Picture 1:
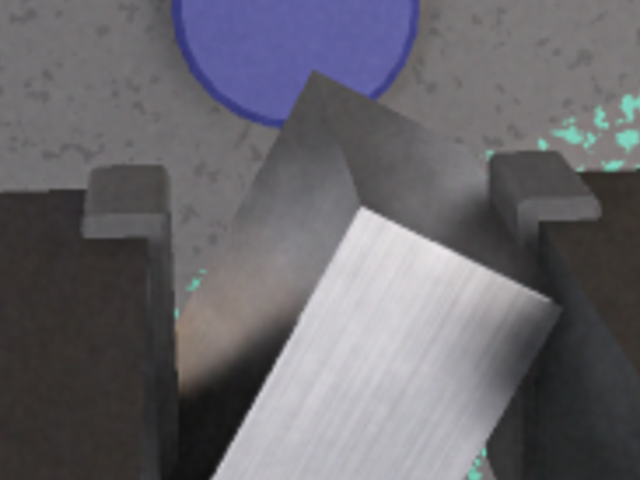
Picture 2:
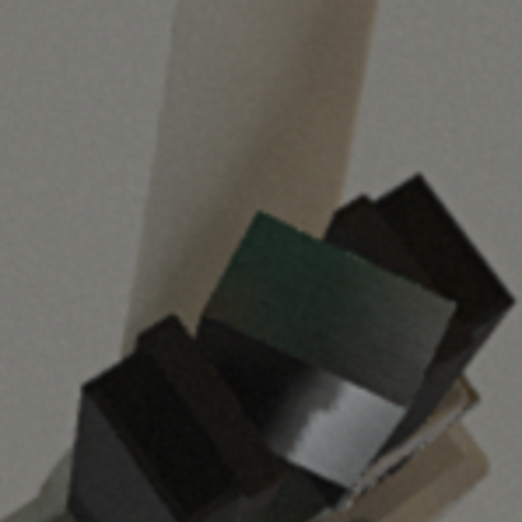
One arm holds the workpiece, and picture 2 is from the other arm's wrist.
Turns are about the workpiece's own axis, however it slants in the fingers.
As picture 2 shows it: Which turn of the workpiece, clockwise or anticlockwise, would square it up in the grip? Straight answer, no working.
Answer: clockwise
